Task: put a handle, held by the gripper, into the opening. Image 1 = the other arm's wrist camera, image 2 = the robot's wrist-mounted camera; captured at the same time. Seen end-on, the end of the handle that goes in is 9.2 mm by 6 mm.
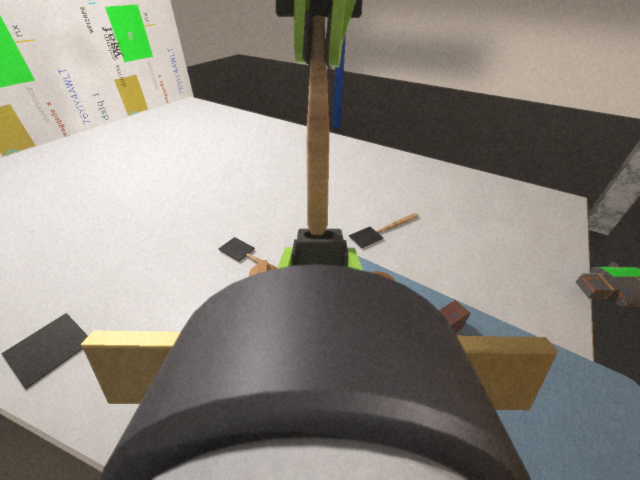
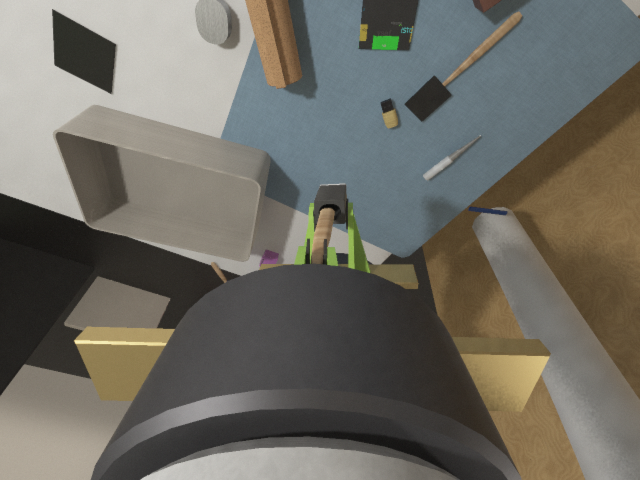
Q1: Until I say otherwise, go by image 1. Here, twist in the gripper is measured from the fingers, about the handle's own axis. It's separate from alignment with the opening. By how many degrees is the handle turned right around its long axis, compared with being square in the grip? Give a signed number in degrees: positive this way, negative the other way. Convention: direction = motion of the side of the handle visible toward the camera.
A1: +5.8
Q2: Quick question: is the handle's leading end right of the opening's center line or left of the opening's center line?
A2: Left
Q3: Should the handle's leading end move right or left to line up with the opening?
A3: Right
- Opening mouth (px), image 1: (320, 234)
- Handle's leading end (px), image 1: (317, 233)
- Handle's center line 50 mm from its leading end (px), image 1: (318, 112)
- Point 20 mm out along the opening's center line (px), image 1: (320, 189)
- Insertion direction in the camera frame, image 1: [-0.01, 0.94, 0.35]
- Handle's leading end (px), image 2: (327, 210)
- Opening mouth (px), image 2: (329, 212)
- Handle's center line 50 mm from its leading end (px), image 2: (320, 244)
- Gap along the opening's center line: 0.2 mm
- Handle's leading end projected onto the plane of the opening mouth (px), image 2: (327, 210)
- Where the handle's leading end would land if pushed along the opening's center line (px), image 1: (317, 233)
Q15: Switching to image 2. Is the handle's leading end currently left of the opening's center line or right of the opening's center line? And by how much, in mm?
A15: Left, 1.5 mm
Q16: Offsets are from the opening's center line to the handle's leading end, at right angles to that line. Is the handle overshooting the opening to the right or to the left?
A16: left
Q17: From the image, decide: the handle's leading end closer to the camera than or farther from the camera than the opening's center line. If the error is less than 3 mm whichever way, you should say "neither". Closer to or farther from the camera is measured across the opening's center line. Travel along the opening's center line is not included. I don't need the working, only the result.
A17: neither
